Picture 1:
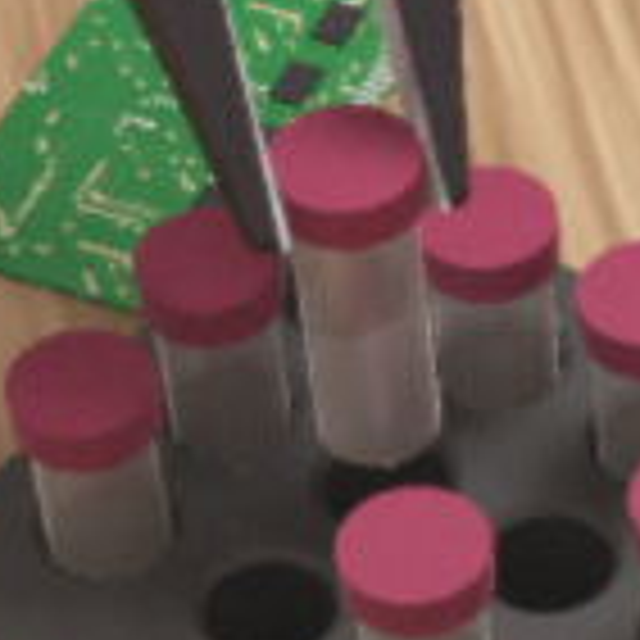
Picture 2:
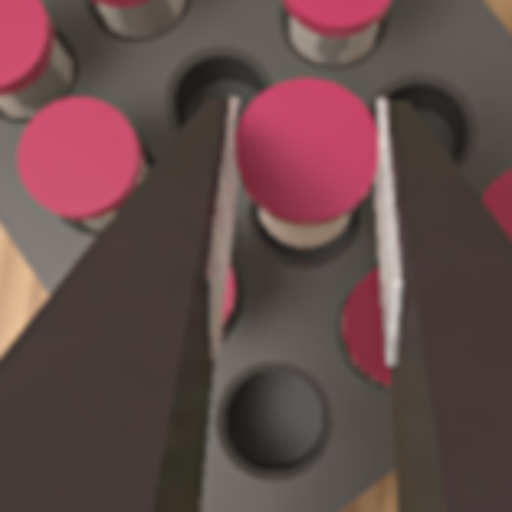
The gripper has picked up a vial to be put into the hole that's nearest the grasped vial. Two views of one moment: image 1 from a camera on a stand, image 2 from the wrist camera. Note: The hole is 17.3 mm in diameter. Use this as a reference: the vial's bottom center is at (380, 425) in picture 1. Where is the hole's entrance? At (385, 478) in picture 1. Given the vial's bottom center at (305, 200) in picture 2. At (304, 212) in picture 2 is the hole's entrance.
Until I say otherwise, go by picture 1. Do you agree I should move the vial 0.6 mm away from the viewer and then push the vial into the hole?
Yes. It's already straight, so go ahead.
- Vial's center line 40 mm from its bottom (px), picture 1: (350, 200)
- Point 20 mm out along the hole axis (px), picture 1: (372, 372)
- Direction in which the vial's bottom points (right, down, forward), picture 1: [-0.01, 0.62, 0.79]
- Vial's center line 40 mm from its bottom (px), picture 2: (306, 158)
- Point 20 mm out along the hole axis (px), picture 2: (305, 195)
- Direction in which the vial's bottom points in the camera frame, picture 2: [0.05, 0.21, 0.98]
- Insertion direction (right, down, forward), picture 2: [0.05, 0.21, 0.98]
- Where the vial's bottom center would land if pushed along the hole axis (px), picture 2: (304, 208)
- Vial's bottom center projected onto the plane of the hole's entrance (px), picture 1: (387, 481)
